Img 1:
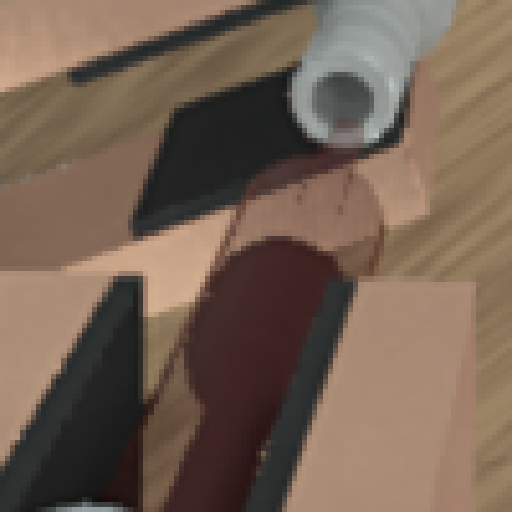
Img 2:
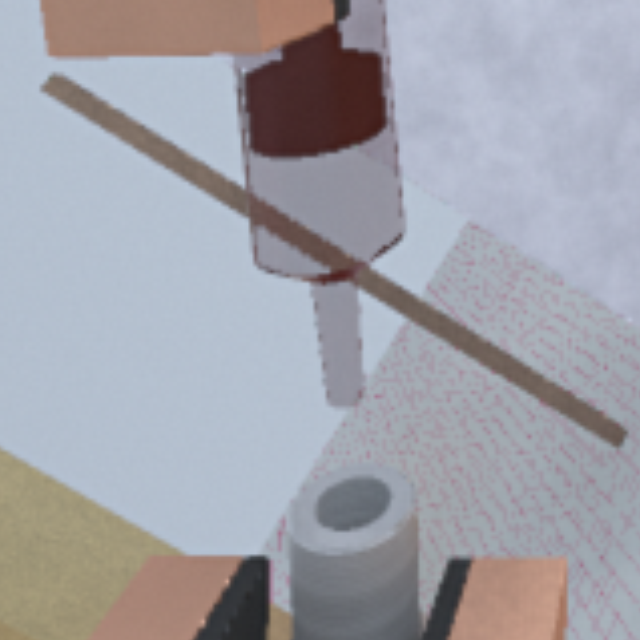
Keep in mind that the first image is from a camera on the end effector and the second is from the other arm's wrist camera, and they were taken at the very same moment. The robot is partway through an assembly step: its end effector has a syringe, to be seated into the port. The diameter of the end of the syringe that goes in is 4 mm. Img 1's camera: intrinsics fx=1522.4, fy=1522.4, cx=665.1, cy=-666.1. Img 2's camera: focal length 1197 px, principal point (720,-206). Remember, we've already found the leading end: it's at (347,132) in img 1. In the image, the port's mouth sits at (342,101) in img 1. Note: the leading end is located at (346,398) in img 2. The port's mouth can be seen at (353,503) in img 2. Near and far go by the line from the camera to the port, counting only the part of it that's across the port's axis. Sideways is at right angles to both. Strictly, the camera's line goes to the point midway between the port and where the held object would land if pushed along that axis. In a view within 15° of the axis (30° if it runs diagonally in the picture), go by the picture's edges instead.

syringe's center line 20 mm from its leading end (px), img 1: (295,268)
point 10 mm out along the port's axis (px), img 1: (315,168)
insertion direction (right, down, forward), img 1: [0.05, -0.15, 0.99]
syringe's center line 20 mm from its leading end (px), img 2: (325,184)
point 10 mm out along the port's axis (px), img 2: (350,400)
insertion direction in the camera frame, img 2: [-0.02, 0.99, 0.14]
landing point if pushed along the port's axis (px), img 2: (348,477)
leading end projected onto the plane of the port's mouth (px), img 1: (367,81)
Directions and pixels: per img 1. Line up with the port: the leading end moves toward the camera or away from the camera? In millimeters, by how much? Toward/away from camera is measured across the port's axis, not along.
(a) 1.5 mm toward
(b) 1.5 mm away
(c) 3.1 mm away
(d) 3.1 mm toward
c
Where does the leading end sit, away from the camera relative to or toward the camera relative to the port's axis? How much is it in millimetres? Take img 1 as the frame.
3.1 mm toward
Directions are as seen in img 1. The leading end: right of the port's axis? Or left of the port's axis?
right
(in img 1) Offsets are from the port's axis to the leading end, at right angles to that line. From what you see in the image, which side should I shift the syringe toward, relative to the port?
The left
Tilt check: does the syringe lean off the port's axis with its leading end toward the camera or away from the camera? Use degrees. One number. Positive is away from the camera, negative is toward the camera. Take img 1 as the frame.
6
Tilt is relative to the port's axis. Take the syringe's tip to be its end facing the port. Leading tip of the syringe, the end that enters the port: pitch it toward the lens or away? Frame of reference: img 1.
Toward the lens
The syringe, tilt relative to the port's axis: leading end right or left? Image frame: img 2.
right
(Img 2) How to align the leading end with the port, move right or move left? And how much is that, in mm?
0.3 mm right
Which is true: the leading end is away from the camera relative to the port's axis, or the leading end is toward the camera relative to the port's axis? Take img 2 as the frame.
away
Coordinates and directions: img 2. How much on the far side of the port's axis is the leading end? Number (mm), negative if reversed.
3.5
